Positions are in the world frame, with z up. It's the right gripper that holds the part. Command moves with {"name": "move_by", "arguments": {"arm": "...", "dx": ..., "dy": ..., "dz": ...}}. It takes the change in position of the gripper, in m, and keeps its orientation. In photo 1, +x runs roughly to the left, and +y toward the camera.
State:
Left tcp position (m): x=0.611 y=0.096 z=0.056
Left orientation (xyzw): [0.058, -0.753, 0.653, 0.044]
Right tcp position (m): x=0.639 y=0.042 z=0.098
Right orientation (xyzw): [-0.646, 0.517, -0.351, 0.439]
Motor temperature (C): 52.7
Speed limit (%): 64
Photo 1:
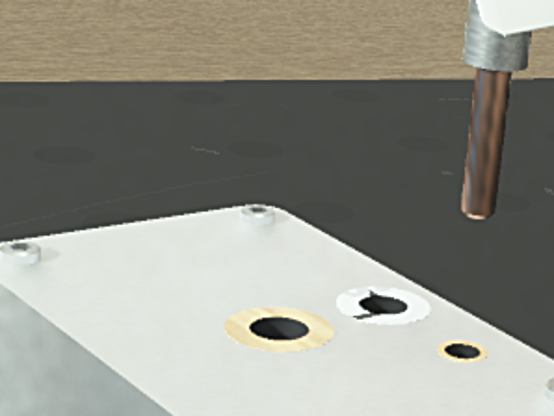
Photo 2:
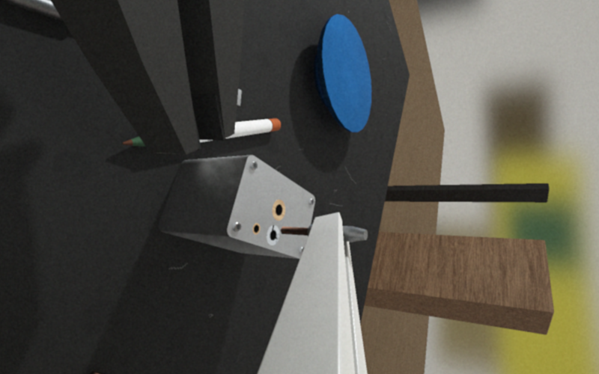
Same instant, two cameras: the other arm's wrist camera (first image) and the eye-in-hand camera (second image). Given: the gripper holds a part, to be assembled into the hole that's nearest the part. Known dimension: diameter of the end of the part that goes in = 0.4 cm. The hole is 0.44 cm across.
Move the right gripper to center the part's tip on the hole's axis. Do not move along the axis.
{"name": "move_by", "arguments": {"arm": "right", "dx": 0.000, "dy": 0.000, "dz": 0.000}}

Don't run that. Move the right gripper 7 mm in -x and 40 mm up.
{"name": "move_by", "arguments": {"arm": "right", "dx": -0.007, "dy": 0.000, "dz": 0.040}}
